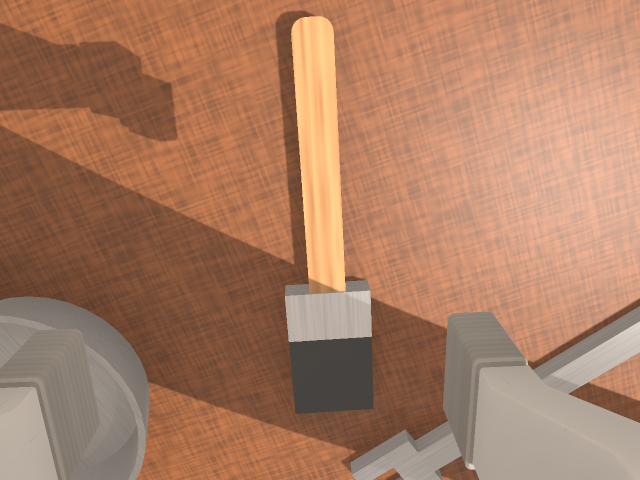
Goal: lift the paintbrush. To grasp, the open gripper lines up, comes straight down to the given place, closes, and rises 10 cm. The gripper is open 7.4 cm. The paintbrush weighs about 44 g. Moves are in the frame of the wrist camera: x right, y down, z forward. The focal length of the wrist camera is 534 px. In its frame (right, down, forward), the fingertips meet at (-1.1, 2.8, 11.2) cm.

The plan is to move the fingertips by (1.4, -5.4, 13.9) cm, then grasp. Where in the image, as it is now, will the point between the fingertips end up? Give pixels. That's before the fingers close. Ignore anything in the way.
(327, 184)

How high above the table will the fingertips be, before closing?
0.8 cm

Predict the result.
It's held firmly, and lifts cleanly.
